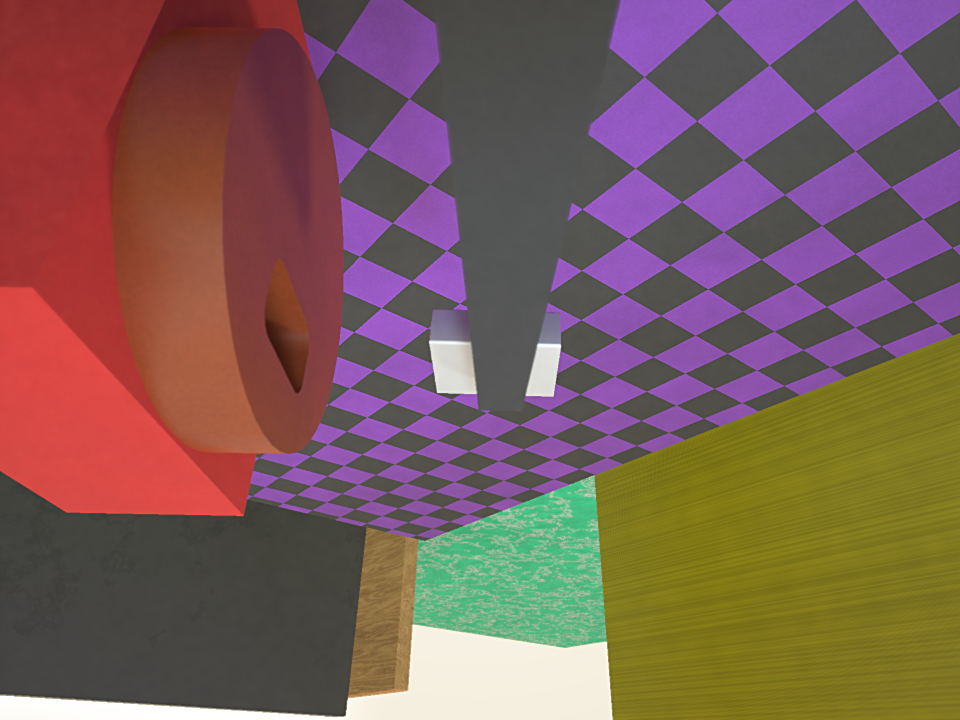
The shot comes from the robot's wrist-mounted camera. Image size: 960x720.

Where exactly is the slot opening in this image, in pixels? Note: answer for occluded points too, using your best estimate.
[289, 329]
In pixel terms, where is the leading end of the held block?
[434, 352]
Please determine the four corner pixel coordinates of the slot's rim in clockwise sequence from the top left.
[278, 248], [311, 335], [299, 401], [260, 322]
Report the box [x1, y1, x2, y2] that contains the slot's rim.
[260, 248, 311, 401]
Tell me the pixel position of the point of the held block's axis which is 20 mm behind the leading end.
[541, 356]
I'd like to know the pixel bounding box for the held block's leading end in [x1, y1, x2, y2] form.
[428, 307, 440, 394]
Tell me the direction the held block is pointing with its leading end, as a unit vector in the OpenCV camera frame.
[-1.00, -0.03, 0.04]
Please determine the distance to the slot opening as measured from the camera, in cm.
12.4 cm
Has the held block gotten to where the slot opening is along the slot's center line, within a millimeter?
no
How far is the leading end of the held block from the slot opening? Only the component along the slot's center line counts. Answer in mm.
26 mm
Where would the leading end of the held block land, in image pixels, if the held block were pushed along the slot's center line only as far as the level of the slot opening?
[299, 350]
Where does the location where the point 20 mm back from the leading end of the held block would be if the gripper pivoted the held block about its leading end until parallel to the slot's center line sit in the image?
[541, 354]
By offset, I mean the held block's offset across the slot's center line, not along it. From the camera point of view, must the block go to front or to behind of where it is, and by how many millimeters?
To front, 7 mm
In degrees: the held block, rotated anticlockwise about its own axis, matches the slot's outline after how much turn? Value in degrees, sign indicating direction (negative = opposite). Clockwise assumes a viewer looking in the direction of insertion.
0
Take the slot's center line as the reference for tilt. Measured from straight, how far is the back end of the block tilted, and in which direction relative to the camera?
2°, toward the camera
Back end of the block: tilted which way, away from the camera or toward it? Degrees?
Toward the camera, 2°
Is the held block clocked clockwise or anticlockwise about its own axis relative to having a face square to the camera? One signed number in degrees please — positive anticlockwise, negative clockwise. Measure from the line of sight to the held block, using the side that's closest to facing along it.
-32
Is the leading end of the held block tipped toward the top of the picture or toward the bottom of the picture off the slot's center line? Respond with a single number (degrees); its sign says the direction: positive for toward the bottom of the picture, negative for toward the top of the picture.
-1
